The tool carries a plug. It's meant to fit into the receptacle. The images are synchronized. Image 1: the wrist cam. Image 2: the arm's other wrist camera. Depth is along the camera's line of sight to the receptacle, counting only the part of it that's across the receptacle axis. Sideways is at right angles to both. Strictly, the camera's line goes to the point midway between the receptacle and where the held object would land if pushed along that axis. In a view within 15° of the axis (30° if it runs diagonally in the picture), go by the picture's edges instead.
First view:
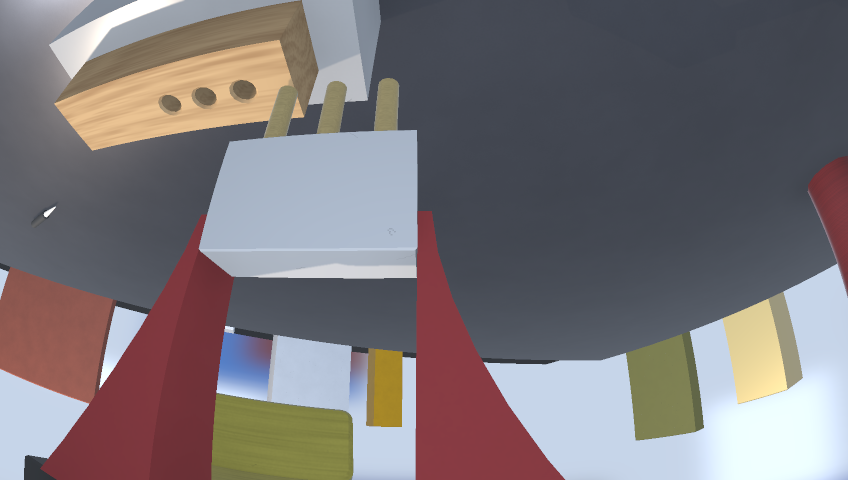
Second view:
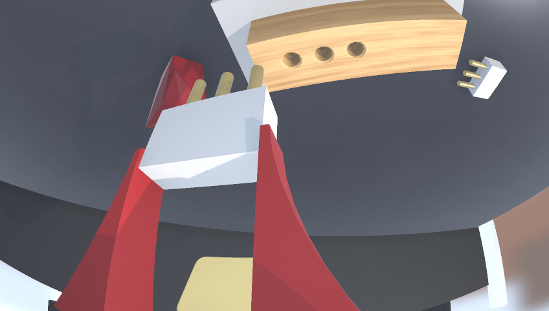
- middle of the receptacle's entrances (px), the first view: (204,98)
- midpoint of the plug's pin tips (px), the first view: (337,88)
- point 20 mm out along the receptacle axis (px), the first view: (175,156)
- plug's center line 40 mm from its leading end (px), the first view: (310,247)
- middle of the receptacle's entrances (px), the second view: (323,55)
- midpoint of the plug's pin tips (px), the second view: (227,76)
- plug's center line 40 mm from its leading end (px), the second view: (204,164)
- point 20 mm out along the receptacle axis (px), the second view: (331,91)
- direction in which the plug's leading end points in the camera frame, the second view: [0.04, -0.81, 0.59]
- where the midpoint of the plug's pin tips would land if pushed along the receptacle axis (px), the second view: (228,73)
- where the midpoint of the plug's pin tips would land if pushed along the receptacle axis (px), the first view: (338,83)

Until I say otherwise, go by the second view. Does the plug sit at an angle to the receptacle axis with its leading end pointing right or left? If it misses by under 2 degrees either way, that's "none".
none

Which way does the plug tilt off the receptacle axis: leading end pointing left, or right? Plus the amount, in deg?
right, 1 degree

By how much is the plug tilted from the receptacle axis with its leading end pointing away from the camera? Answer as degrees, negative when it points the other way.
3

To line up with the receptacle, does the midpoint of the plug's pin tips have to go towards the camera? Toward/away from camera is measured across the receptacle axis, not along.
yes

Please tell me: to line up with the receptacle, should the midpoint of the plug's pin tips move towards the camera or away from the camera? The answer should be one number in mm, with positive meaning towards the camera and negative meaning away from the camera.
9.9
